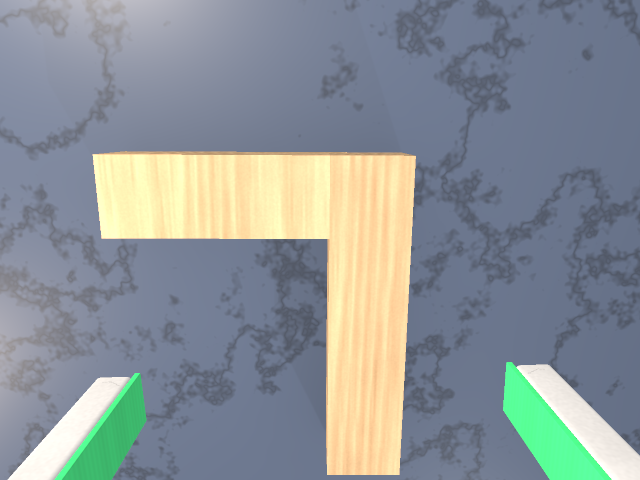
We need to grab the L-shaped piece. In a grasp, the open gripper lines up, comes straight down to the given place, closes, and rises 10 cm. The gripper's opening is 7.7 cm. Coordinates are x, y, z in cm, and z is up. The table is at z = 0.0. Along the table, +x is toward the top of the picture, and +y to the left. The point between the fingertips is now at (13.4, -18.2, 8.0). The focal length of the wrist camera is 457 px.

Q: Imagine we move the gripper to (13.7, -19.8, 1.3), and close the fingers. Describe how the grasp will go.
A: It's held firmly, and lifts cleanly.

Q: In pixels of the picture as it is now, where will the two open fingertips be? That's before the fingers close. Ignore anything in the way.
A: (257, 281) and (474, 275)

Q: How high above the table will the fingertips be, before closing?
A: 1.3 cm
